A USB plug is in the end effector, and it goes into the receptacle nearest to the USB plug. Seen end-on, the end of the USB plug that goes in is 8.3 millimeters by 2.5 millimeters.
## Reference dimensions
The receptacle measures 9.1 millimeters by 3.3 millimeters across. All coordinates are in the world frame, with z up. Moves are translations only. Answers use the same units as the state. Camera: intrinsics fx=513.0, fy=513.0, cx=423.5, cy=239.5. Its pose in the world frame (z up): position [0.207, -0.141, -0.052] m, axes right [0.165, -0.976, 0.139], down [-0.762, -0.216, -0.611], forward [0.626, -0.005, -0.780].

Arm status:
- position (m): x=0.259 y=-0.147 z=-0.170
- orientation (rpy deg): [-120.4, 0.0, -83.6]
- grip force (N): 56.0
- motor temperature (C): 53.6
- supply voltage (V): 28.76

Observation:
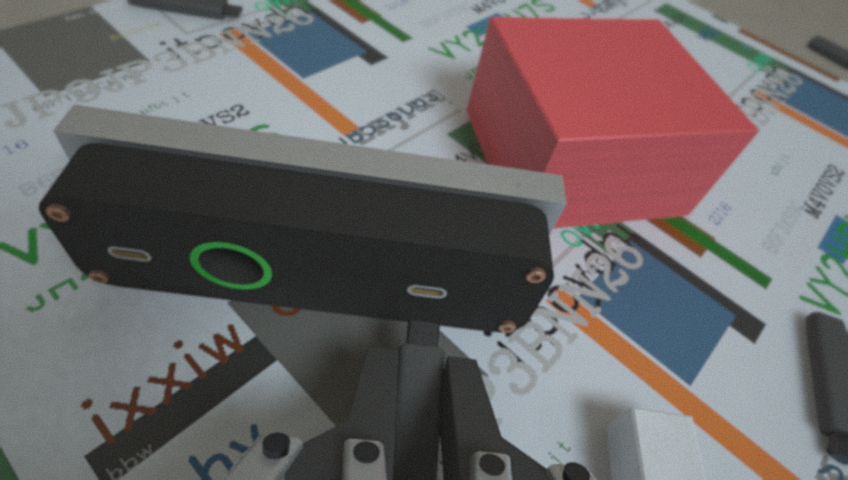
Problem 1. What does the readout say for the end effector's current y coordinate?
-0.147 m

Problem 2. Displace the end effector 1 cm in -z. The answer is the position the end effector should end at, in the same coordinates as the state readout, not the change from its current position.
x=0.259 y=-0.147 z=-0.180

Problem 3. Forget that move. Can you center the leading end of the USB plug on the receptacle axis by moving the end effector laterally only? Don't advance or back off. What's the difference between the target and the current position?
x=0.000 y=0.000 z=-0.001
